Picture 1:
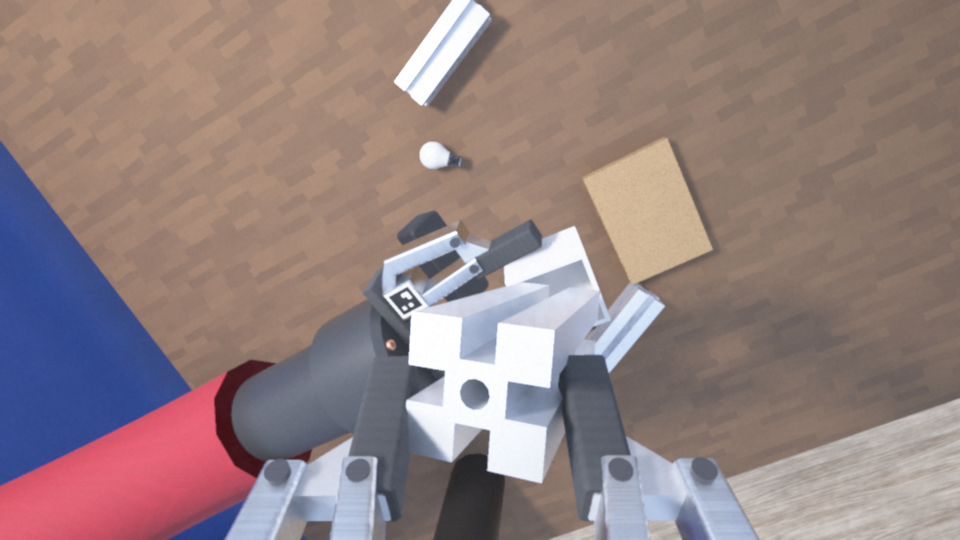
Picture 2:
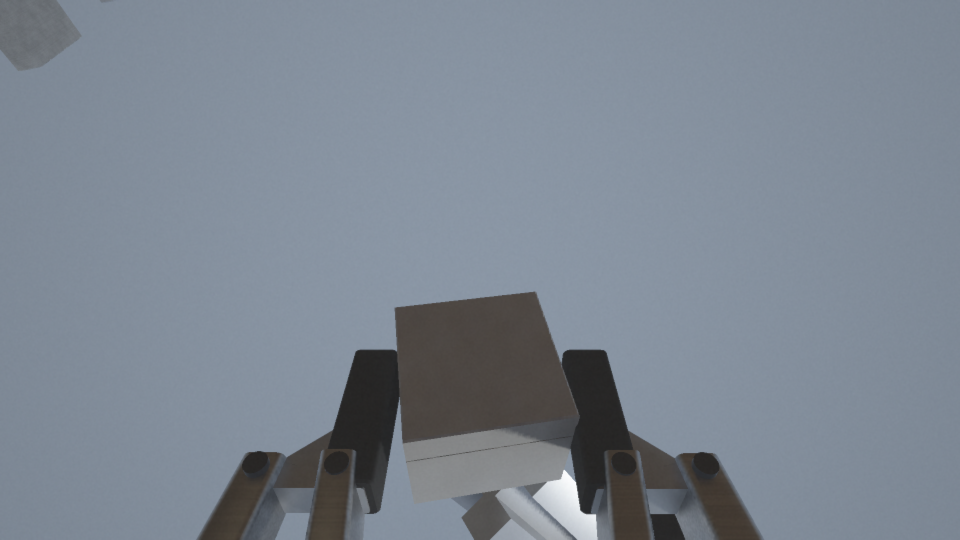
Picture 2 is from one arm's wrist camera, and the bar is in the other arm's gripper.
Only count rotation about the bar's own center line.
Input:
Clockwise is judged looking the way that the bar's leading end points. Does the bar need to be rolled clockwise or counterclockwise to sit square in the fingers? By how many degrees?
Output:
counterclockwise, 5.0°
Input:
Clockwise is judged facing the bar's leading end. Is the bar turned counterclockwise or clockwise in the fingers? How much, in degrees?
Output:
counterclockwise, 5.0°
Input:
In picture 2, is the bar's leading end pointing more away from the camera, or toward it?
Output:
toward
